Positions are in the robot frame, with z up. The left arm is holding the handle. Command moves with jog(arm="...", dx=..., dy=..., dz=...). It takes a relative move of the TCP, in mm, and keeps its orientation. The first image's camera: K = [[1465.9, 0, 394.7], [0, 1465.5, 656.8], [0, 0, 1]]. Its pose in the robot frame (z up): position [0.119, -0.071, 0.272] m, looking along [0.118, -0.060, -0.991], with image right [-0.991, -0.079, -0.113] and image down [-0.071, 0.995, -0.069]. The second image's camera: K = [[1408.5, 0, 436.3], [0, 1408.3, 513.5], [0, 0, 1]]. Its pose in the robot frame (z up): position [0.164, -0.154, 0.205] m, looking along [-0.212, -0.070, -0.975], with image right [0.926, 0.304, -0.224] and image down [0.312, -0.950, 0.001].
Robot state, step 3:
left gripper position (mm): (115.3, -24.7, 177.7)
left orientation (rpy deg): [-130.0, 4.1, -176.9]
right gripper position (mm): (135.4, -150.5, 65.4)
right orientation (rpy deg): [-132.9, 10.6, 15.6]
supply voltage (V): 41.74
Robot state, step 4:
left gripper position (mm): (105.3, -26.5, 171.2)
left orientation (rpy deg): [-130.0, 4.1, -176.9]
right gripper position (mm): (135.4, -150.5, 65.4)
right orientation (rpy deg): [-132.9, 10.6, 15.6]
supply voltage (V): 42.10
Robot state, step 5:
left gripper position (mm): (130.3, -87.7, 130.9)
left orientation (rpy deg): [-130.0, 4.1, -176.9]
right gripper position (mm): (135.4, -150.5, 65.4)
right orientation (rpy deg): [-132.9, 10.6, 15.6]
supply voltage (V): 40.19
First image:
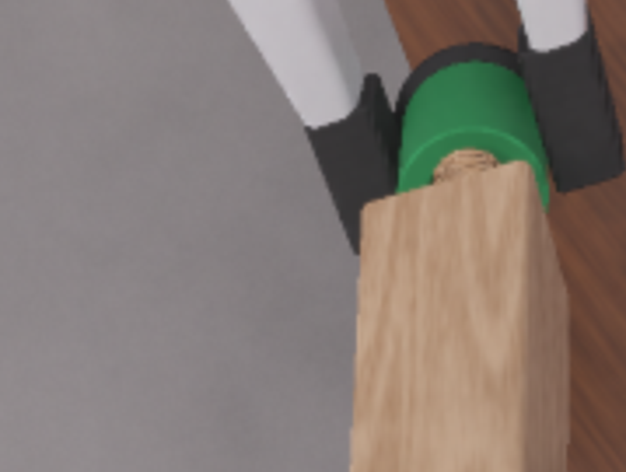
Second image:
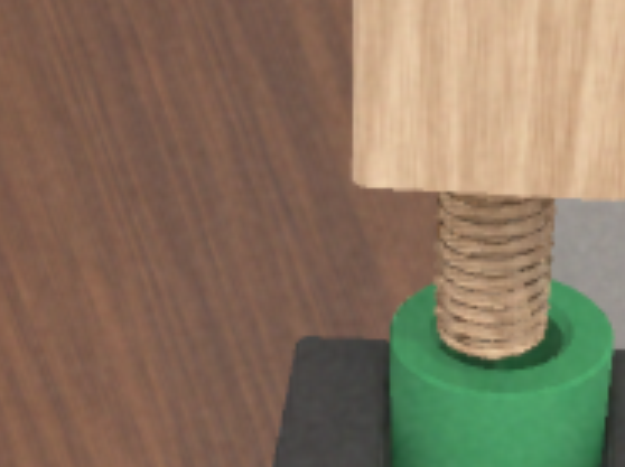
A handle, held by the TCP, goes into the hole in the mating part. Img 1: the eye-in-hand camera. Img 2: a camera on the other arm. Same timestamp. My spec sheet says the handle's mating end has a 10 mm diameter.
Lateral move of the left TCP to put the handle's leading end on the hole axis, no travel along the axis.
jog(arm="left", dx=-0.4, dy=2.6, dz=-3.2)
